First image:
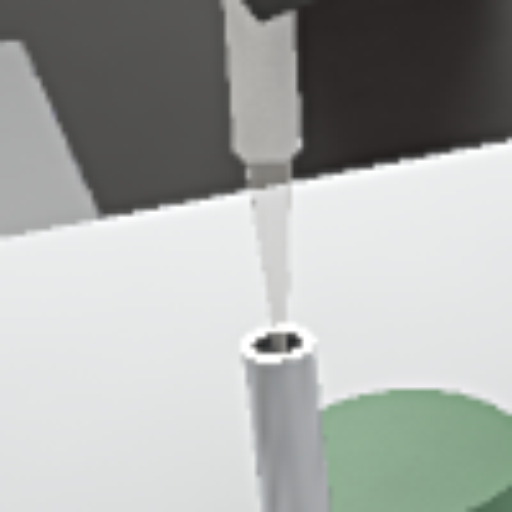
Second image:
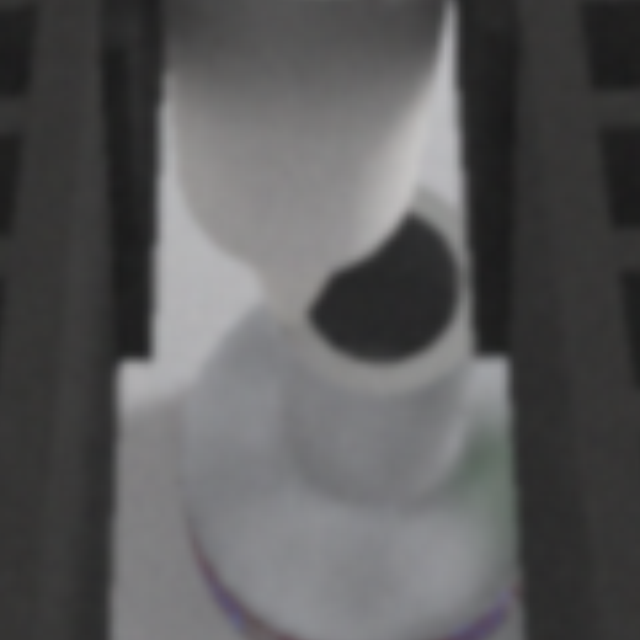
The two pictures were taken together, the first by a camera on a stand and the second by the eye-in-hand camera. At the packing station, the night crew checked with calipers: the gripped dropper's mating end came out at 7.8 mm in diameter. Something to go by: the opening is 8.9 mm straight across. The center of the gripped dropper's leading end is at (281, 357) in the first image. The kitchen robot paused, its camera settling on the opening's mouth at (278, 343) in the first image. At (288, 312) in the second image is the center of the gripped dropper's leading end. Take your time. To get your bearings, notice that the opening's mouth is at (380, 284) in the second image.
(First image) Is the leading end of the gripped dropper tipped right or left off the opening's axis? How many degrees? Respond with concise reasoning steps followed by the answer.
Leading end at (281, 357)
50 mm back along its center line: (263, 78)
If it were straight, that would be at (251, 80)
The difference has a component of 12.0 px right
At about 6.41 px/mm, that's 12.0 / 6.41 = 1.9 mm
Its rear end leans asin(1.9 / 50) = 2° that way, so its leading end points left
Answer: 2° left
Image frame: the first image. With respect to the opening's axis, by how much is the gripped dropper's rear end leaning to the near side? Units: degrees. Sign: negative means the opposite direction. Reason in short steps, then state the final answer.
Leading end at (281, 357)
50 mm back along its center line: (263, 78)
If it were straight, that would be at (251, 80)
The difference has a component of 1.2 px to the far side
At about 2.55 px/mm, that's 1.2 / 2.55 = 0.5 mm
Its rear end leans asin(0.5 / 50) = 1° that way, so its leading end points to the near side
Answer: -1
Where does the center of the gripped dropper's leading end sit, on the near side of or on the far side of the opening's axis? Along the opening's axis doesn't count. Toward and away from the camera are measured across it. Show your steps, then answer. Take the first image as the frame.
The first image: leading end at (281, 357), opening at (278, 343)
The second image: leading end at (288, 312), opening at (380, 284)
Let g be the gap along the axis, d the offset away from the first image's camera, and s the offset to the right in the first image
s ≈ 0.3 mm
In the first image it looks -2.4 mm out along the axis: 0.87 g + 0.49 d = -2.4
In the second image it looks -4.9 mm across the axis (right is positive): 0.94 d + 0.33 s = -4.9
Solving: g = 0.2 mm, d = -5.3 mm
Answer: near side
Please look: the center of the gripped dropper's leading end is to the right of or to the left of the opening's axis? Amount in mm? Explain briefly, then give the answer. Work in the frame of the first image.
Leading end at (281, 357), opening at (278, 343)
Gap along the axis ≈ 0.2 mm
Pushed straight in, it lands at (281, 358)
Its miss has a component of 1.5 px right
Scale that way ≈ 6.05 px/mm
Offset = 1.5 / 6.05 = 0.2 mm
Answer: 0.2 mm right
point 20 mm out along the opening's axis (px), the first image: (266, 236)
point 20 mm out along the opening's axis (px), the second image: (386, 194)
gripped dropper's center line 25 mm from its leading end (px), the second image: (293, 218)
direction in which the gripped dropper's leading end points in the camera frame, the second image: [0.01, 0.29, 0.96]
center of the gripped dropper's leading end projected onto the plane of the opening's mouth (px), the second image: (288, 313)
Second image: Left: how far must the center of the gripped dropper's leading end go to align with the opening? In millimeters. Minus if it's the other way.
-5.0
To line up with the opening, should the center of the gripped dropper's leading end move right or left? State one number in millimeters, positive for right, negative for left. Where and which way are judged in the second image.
5.0
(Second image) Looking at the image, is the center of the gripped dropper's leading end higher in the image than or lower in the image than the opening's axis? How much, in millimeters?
1.6 mm lower
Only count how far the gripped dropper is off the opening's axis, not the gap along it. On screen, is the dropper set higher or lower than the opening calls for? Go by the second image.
lower
